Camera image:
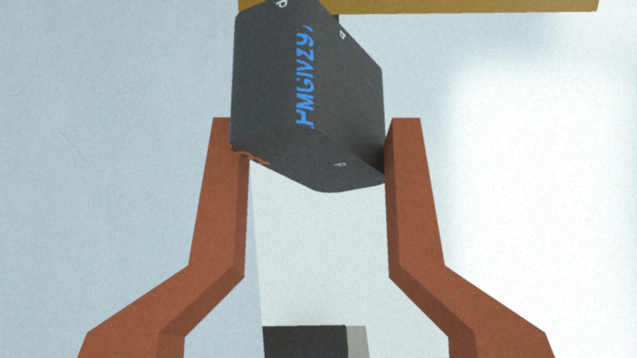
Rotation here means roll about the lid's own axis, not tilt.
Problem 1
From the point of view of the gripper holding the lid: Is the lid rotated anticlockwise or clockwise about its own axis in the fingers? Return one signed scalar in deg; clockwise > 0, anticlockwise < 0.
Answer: -30.8
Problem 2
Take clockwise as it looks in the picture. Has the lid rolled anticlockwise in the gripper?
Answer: Yes
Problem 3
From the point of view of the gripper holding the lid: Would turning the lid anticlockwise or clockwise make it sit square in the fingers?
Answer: Clockwise
